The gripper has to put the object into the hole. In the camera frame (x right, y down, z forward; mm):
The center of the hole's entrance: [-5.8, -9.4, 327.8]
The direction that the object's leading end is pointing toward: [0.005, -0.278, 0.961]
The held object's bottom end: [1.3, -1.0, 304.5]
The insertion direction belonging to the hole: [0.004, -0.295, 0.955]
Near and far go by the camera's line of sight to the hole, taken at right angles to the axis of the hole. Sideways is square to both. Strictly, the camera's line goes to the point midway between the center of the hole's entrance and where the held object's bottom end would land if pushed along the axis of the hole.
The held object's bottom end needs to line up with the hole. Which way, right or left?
Left
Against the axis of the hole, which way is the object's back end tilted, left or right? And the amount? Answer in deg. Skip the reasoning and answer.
Left, 0.1°
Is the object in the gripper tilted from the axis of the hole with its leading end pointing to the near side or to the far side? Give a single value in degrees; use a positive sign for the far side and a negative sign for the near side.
1.0
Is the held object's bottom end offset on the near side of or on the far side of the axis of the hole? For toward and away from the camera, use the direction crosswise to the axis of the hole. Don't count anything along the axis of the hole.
Far side
